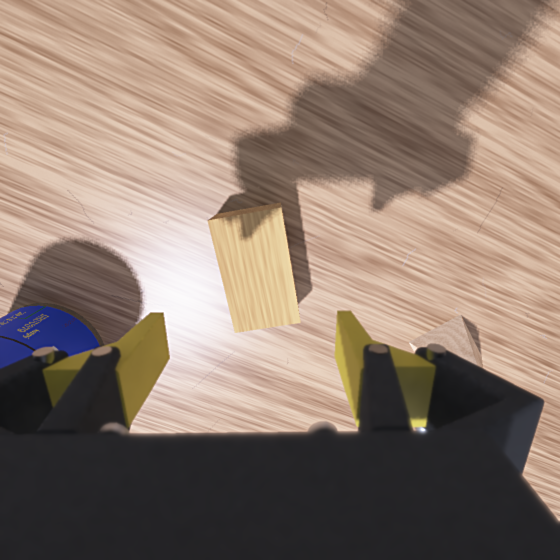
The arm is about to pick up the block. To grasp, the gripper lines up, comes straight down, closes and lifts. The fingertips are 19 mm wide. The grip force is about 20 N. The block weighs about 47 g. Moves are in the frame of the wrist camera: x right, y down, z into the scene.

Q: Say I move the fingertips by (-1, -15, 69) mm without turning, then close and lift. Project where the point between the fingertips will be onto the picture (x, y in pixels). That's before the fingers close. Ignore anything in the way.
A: (260, 288)

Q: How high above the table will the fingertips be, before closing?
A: 30 mm

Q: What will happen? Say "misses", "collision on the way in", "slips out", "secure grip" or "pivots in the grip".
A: misses
